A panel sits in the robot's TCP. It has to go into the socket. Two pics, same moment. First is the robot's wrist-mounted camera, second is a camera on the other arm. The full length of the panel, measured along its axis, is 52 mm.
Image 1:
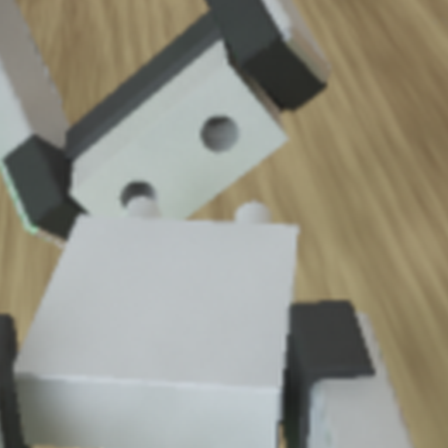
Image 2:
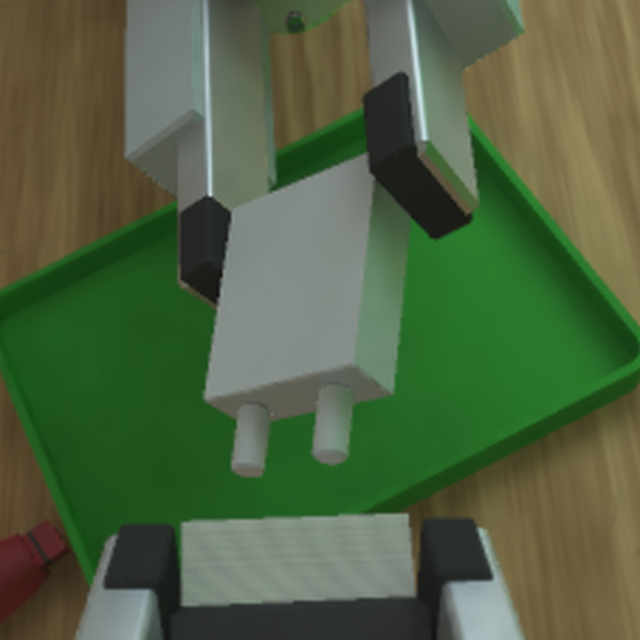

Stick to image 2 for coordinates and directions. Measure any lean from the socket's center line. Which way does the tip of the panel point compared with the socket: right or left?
Left
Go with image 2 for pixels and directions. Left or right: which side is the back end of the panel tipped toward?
Right
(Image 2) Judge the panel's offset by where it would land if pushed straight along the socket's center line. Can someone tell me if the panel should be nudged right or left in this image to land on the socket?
It should be nudged right.
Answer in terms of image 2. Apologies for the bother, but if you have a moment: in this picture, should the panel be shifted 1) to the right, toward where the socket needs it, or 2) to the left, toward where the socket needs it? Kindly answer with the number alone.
1
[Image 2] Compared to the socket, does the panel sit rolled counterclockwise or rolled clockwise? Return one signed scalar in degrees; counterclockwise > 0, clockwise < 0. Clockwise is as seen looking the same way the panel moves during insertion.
-38
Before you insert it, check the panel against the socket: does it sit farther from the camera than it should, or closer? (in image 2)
Farther
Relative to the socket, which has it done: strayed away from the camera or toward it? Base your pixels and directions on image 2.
away
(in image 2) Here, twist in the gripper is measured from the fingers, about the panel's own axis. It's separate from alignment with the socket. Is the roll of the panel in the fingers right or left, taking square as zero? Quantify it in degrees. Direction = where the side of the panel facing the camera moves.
0°
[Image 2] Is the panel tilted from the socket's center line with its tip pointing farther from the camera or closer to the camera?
Farther
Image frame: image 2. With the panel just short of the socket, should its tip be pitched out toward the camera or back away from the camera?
Out toward the camera
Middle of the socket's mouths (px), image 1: [178, 166]
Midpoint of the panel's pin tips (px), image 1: [198, 214]
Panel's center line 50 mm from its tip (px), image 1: [149, 408]
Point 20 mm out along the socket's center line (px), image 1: [183, 219]
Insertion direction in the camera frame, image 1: [-0.06, -0.60, 0.80]
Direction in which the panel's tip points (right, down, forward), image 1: [0.12, -0.63, 0.77]
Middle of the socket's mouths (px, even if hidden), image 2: [295, 536]
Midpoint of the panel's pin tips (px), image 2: [286, 465]
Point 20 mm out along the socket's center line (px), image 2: [289, 425]
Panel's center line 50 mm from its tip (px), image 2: [319, 209]
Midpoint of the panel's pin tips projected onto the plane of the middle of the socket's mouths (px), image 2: [290, 543]
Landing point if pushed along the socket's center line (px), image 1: [194, 177]
